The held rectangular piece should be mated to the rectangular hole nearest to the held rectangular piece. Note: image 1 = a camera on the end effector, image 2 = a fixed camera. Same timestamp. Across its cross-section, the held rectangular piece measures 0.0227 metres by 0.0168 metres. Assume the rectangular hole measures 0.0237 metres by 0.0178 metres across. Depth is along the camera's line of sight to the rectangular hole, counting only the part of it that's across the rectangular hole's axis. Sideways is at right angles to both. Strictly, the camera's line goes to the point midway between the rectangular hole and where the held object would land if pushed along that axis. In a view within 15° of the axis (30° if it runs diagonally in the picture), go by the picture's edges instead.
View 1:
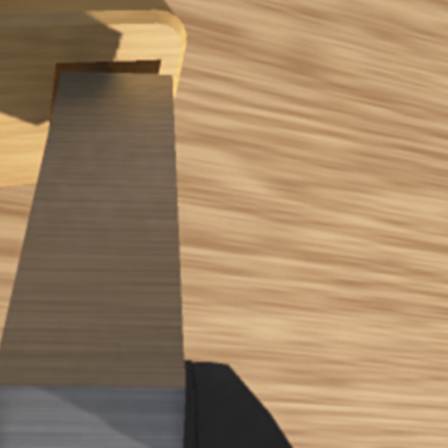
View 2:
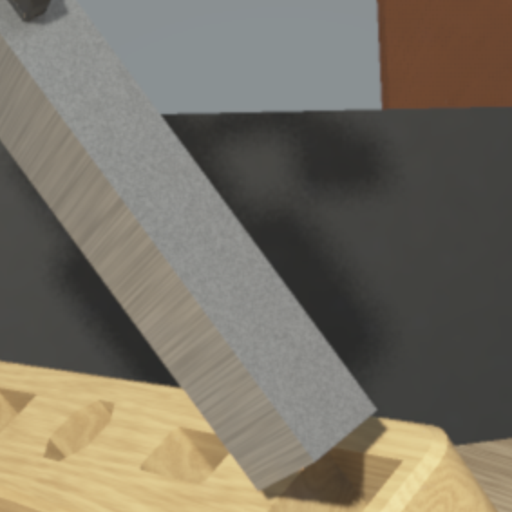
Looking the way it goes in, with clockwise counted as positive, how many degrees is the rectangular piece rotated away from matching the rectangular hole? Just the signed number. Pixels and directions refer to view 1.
-6.5
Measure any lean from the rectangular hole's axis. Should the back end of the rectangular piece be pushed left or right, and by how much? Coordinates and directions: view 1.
Right, 12.6°
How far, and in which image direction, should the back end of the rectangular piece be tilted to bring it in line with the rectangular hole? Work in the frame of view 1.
12.6° to the right
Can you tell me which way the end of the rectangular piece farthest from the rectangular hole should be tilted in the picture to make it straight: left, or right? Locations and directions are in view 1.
Right
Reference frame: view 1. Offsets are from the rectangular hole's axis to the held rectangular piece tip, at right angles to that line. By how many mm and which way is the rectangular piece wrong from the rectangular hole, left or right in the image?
0.8 mm right
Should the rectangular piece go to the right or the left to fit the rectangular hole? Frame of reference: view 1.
It should go to the left.
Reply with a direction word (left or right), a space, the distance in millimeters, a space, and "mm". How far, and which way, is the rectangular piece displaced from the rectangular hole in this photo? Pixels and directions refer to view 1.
right 0.8 mm
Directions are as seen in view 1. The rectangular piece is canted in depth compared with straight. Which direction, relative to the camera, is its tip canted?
Away from the camera
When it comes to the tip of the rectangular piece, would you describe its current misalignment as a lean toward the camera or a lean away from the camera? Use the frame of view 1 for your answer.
Away
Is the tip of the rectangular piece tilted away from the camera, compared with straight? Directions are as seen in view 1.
Yes
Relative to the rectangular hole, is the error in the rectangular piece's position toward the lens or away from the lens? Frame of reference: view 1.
Toward the lens
